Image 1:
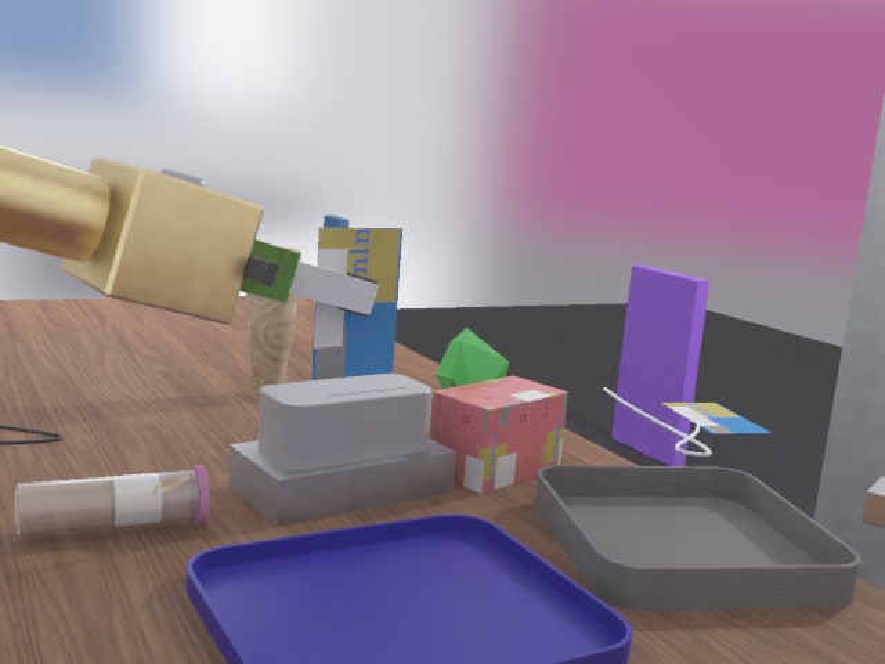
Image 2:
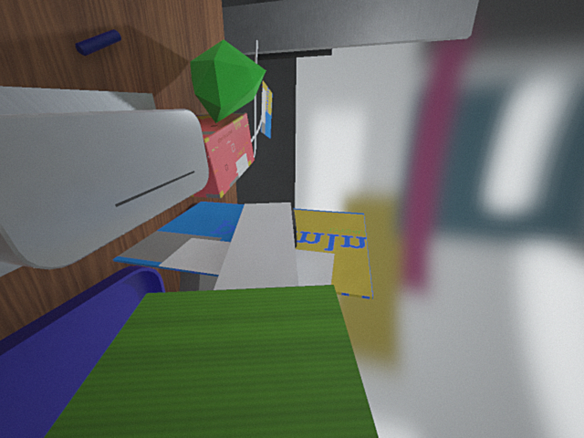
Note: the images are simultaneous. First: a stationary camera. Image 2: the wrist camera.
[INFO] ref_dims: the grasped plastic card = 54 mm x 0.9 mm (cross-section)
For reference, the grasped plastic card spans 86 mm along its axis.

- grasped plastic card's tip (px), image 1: (353, 376)
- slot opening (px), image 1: (369, 391)
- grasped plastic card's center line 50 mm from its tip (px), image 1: (358, 291)
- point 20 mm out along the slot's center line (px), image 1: (371, 359)
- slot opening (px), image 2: (162, 185)
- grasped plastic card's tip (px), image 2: (167, 224)
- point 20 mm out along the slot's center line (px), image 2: (197, 187)
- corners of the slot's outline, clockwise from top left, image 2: (117, 203), (193, 170), (193, 172), (118, 206)
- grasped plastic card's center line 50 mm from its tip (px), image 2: (273, 235)
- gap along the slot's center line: 14 mm
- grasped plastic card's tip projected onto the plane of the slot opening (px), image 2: (140, 222)
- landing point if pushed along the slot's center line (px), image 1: (351, 399)

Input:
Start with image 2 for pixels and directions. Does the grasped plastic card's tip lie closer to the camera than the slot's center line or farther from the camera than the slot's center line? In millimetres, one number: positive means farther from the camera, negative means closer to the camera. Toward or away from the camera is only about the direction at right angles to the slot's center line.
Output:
-12
